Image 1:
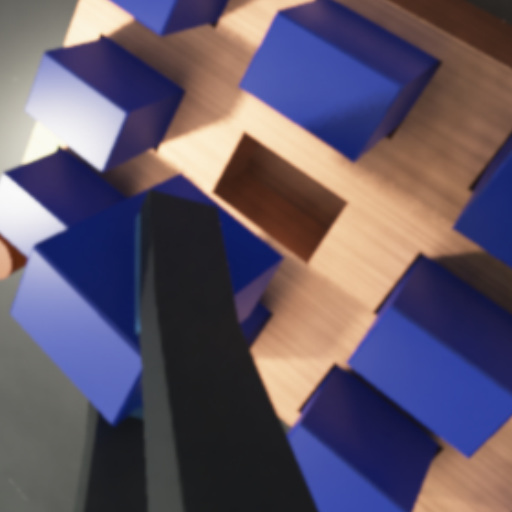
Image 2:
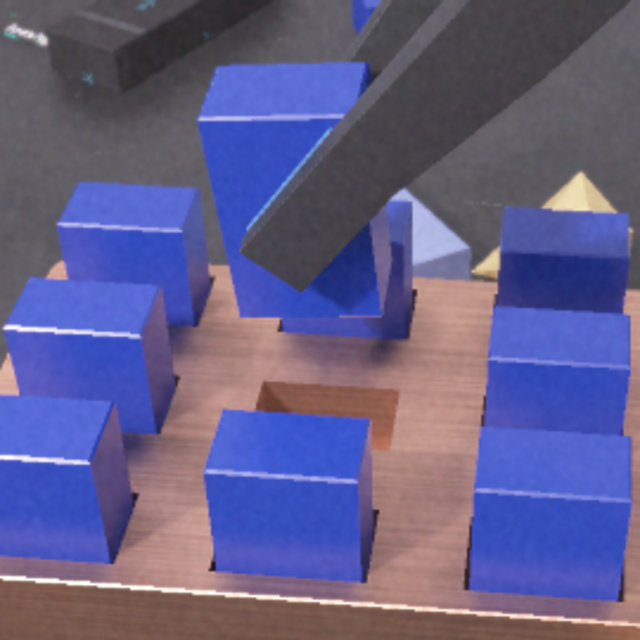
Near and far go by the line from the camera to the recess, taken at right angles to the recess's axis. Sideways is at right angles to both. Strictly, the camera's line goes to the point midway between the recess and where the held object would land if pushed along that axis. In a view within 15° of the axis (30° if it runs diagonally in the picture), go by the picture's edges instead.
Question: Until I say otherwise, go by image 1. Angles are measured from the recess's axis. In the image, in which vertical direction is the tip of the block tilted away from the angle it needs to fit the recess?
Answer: Down
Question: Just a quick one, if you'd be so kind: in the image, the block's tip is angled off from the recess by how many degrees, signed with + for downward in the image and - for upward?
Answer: +3°
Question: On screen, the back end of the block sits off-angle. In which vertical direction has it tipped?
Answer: Up
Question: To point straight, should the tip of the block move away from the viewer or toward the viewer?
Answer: away
